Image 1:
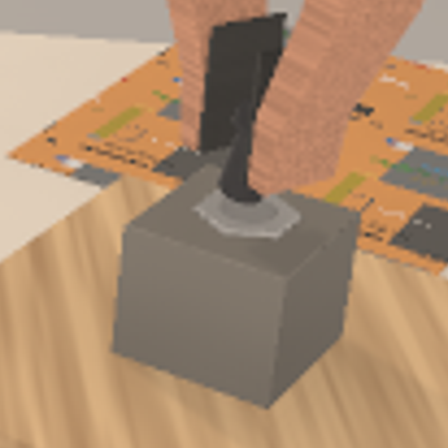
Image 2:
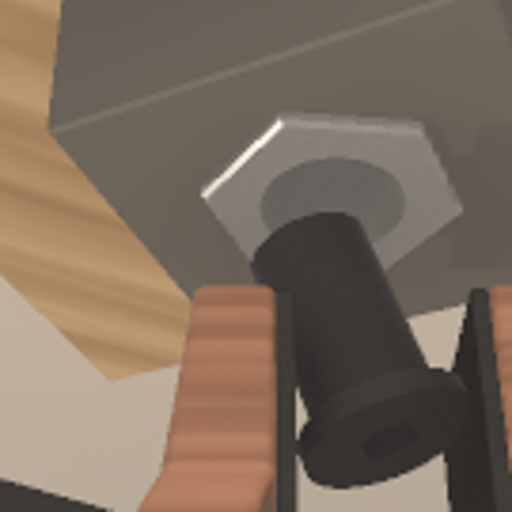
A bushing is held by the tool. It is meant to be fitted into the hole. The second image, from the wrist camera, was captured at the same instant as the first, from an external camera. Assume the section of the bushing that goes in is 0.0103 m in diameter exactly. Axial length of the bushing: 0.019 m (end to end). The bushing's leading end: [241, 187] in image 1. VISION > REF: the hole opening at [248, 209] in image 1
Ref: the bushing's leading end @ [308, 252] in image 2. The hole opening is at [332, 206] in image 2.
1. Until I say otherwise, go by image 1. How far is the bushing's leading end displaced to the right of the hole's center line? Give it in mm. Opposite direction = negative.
-2
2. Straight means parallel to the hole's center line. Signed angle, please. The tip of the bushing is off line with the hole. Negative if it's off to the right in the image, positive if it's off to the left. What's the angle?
11°
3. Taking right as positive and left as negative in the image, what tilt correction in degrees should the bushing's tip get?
11°
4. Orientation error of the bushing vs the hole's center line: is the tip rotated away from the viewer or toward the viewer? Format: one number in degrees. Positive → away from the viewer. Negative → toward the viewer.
14
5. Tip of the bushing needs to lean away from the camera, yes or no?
No
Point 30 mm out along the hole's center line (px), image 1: [265, 80]
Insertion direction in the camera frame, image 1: [-0.09, 0.89, 0.45]
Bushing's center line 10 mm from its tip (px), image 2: [349, 347]
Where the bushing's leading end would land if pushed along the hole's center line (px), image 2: [306, 212]
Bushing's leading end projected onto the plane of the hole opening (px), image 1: [239, 206]
